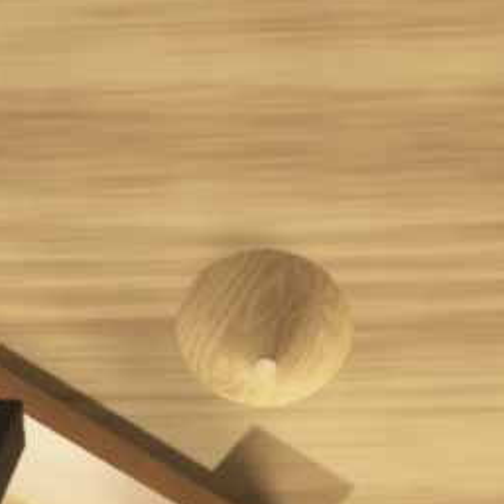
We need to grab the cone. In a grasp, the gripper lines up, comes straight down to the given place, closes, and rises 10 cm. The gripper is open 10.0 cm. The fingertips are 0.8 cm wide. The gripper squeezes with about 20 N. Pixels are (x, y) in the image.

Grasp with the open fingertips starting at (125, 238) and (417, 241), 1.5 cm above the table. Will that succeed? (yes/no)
no
